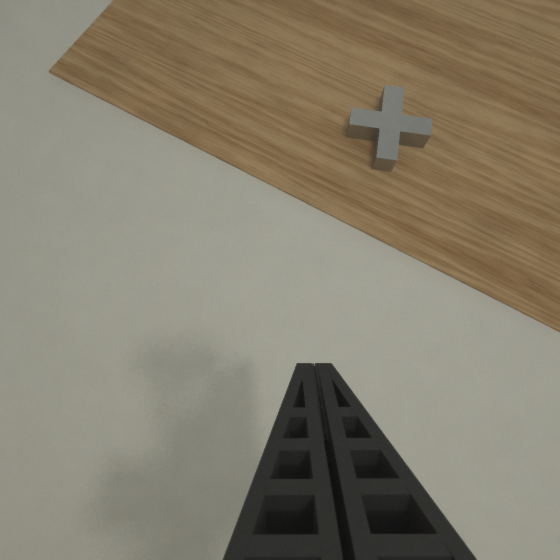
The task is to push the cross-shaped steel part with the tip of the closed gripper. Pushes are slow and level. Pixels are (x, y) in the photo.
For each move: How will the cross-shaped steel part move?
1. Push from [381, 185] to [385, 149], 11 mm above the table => It slides along with almost no turn.
